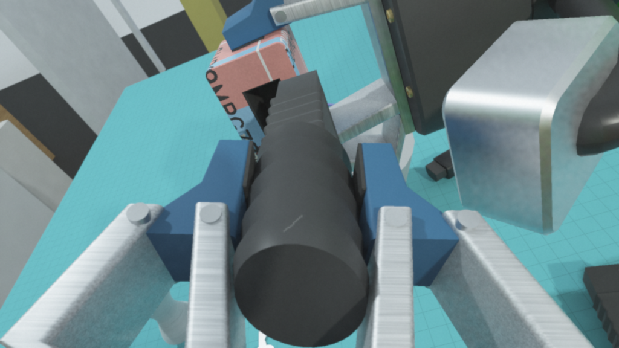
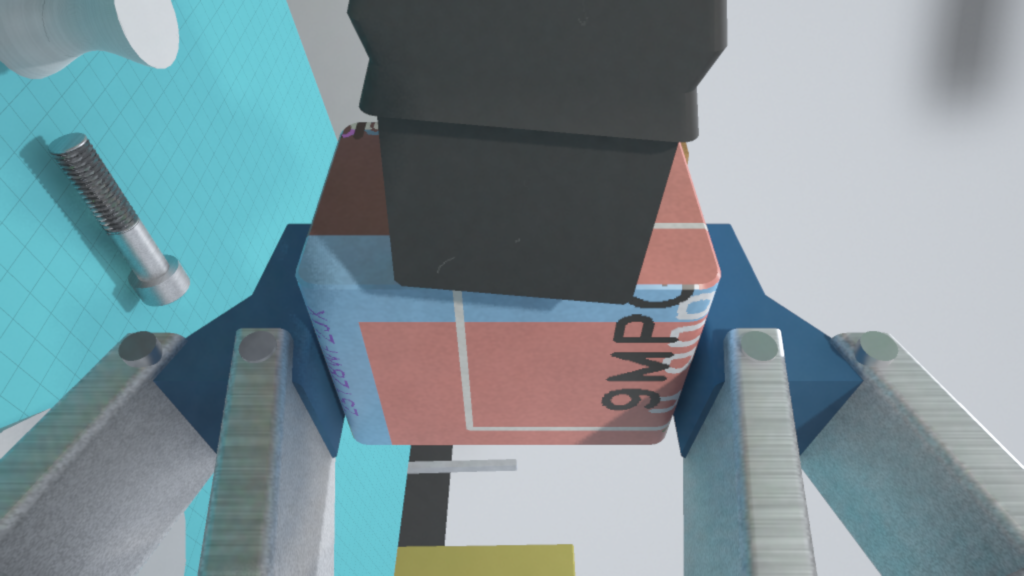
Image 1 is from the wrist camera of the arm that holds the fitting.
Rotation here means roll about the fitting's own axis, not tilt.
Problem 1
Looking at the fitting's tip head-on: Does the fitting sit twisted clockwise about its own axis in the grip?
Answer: Yes
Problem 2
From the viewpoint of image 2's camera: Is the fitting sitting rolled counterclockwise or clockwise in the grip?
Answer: Counterclockwise
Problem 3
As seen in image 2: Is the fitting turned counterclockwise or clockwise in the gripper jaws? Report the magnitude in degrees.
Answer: Counterclockwise, 19°
